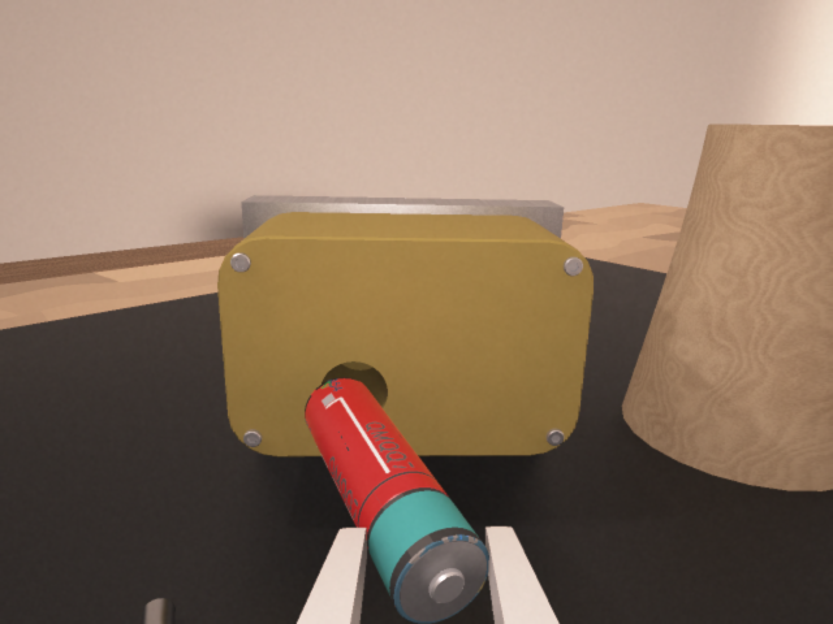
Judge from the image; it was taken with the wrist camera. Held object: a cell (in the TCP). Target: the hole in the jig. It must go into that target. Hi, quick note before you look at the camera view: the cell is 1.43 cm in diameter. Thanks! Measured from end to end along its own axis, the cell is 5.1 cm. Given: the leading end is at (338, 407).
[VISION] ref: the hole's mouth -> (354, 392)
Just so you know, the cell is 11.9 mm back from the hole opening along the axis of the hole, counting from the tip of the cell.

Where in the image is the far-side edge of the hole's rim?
(349, 422)
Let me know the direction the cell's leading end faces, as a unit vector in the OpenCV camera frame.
[-0.40, -0.33, 0.86]
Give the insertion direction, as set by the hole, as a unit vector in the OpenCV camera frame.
[-0.05, -0.30, 0.95]
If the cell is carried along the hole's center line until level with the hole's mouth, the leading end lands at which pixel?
(342, 383)
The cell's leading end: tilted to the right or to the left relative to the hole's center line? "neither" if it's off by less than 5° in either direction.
left
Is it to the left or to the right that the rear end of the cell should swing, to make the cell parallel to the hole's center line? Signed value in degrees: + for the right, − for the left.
-21
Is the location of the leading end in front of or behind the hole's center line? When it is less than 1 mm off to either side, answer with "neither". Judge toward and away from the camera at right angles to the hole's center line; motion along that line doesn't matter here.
in front
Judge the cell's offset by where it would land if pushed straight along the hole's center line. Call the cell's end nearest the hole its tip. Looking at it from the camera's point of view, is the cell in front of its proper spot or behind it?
front
